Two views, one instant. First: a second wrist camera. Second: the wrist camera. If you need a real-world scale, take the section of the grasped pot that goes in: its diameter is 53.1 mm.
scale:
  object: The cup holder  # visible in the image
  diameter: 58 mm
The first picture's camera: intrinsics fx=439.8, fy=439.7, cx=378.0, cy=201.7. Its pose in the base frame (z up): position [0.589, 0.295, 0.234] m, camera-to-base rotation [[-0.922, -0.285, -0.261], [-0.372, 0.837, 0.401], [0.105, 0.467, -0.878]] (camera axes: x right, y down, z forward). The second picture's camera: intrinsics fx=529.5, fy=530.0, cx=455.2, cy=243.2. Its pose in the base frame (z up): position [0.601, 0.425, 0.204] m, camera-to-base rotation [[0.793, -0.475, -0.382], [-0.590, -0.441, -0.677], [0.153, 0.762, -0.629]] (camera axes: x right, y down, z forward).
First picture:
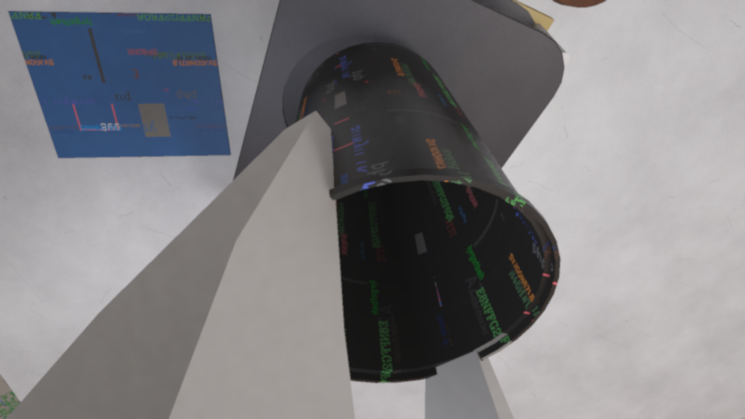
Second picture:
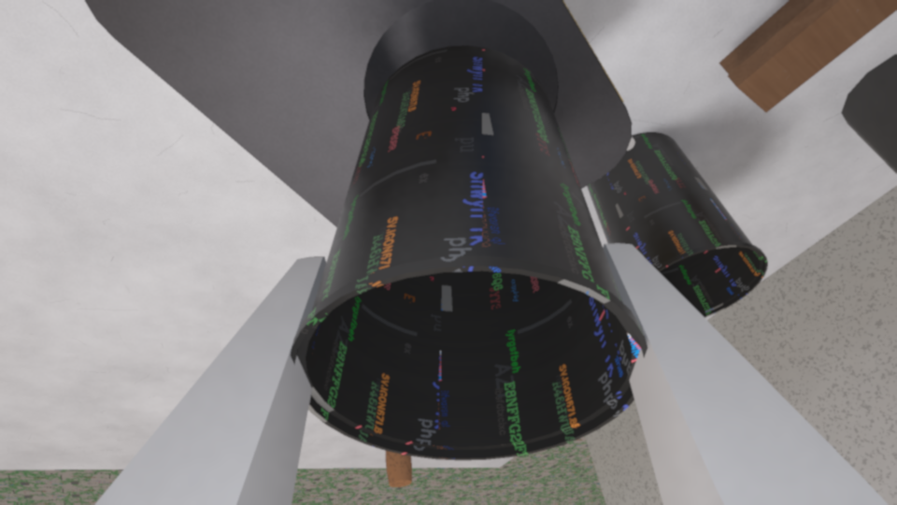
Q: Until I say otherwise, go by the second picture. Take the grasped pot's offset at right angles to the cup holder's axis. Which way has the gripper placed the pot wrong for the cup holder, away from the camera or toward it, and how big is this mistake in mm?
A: Away from the camera, 6 mm.
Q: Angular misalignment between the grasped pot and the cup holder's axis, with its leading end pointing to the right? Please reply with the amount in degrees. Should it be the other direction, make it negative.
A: 1
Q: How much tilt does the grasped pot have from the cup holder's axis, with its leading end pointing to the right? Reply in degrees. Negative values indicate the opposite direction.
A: 1
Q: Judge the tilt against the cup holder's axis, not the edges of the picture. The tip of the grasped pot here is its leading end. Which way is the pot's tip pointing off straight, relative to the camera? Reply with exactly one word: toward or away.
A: toward
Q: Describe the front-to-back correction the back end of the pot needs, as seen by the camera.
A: Leaning toward the camera
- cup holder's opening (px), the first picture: [359, 112]
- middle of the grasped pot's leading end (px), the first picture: [374, 117]
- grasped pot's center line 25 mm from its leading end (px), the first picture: [381, 154]
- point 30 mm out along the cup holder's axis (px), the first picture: [358, 157]
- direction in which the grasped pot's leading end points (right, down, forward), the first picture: [-0.09, -0.62, 0.78]
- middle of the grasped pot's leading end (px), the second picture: [462, 133]
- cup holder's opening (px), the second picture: [461, 99]
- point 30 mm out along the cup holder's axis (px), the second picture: [464, 151]
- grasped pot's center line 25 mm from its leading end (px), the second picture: [463, 187]
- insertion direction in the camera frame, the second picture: [-0.02, -0.64, 0.76]
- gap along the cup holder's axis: 9 mm
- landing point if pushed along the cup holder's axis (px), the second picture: [461, 118]
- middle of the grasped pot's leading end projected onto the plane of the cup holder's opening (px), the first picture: [374, 105]
